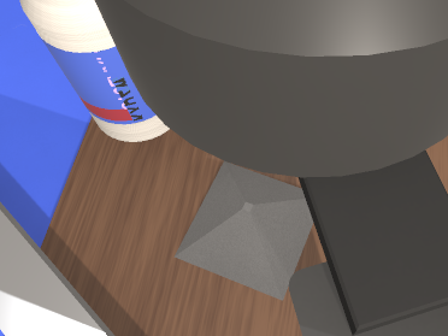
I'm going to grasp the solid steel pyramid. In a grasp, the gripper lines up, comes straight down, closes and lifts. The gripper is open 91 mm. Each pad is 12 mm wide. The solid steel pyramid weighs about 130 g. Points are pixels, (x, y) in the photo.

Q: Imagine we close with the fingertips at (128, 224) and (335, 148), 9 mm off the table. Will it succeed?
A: No.
